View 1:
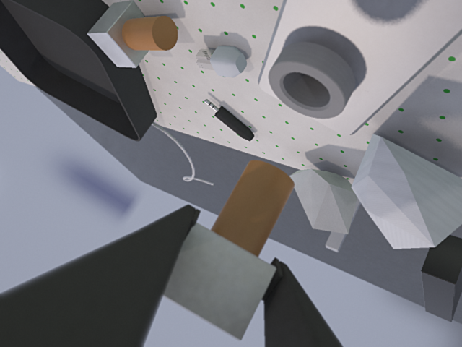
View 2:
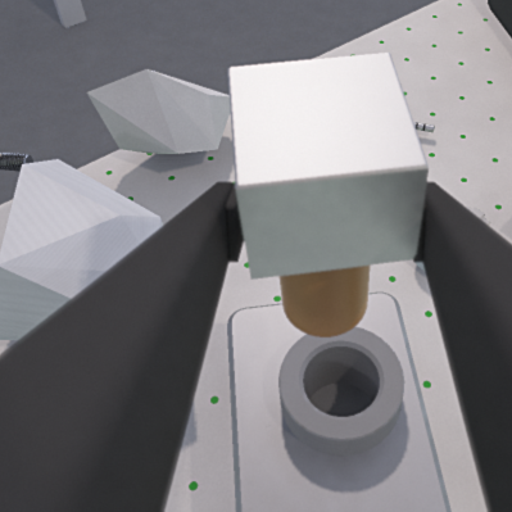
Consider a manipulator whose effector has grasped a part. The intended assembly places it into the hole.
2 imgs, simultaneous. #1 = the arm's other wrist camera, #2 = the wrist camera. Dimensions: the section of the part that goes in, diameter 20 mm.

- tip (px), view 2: (325, 299)
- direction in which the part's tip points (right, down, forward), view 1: [0.48, -0.82, 0.31]
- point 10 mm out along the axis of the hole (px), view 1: (294, 110)
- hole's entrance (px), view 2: (341, 378)
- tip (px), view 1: (271, 175)

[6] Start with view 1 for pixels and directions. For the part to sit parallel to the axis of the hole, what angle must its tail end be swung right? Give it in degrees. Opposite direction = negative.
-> -1
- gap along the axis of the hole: 39 mm
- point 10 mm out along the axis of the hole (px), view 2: (342, 360)
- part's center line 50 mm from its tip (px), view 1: (206, 294)
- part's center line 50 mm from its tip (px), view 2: (321, 143)
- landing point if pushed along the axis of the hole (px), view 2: (325, 378)
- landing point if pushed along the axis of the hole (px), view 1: (314, 98)

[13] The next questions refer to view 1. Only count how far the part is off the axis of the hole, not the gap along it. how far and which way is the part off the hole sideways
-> 4 mm right

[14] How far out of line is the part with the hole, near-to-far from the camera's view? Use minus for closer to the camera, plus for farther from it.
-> +1 mm
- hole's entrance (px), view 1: (304, 92)

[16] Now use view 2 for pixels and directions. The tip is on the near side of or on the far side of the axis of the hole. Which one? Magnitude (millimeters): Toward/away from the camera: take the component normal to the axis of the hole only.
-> 0 mm
